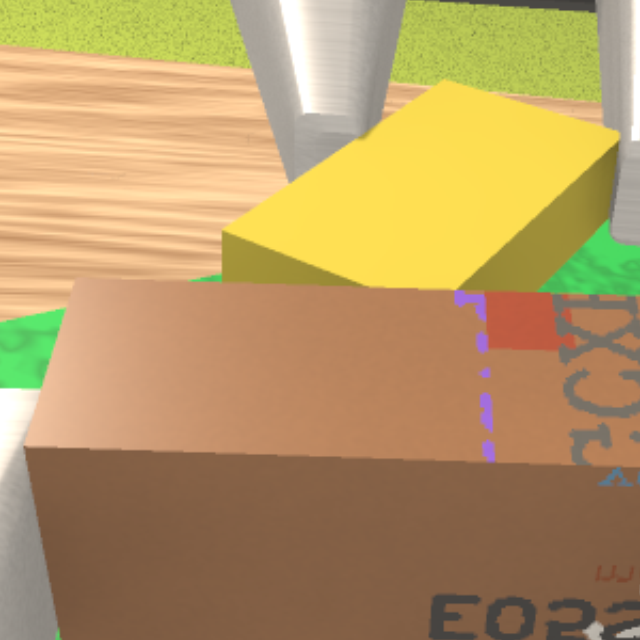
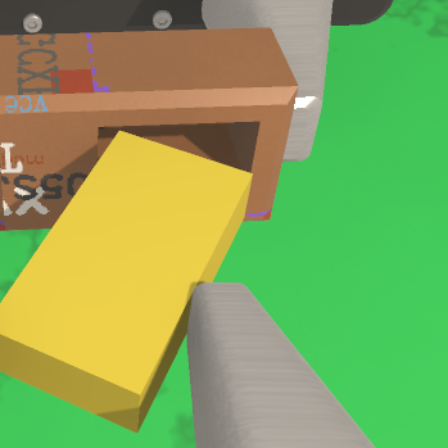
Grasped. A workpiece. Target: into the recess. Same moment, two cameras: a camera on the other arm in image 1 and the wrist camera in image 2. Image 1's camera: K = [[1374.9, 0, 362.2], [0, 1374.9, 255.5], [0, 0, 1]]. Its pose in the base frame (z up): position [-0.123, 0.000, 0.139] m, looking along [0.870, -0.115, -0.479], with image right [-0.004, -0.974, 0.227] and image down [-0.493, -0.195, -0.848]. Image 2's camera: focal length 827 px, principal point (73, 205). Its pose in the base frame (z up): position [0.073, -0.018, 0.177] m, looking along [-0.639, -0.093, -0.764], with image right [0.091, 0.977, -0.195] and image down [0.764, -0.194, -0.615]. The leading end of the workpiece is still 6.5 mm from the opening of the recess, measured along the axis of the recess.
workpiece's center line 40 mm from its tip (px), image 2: (70, 364)
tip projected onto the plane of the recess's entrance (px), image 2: (175, 149)
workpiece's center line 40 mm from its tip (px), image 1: (516, 155)
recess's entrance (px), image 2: (175, 158)
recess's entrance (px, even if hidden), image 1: (314, 380)

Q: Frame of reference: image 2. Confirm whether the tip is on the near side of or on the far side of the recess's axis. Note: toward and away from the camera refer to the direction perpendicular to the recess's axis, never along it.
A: near side
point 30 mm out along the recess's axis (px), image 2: (207, 287)
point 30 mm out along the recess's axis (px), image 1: (331, 186)
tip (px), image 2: (181, 174)
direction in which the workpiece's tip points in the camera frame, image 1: [-0.53, 0.42, -0.73]
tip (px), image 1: (320, 316)
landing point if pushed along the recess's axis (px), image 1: (316, 364)

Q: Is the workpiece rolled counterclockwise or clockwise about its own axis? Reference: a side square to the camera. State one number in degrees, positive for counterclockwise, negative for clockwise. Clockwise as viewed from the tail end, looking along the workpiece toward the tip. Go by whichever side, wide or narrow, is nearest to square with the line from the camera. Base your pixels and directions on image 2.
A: 16.7

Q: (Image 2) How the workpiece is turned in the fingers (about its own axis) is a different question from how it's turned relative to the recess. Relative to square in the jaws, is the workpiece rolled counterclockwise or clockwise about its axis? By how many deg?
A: counterclockwise, 1.2°

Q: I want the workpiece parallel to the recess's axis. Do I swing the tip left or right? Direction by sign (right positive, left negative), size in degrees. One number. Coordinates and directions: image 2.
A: -31.2

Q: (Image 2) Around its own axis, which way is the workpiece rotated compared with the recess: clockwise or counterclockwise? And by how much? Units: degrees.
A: 0.0°

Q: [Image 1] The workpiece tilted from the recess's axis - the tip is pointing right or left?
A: left

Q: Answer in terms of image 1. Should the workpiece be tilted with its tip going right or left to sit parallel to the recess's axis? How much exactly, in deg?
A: right, 30.9°
